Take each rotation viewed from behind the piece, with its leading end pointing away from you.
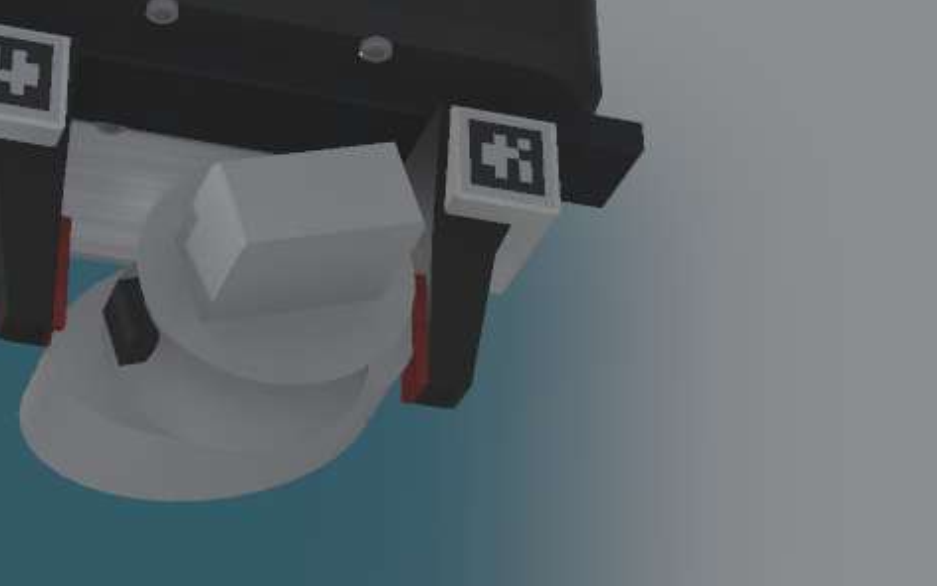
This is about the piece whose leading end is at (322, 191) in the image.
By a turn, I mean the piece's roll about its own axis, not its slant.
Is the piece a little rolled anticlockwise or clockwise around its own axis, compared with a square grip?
Clockwise
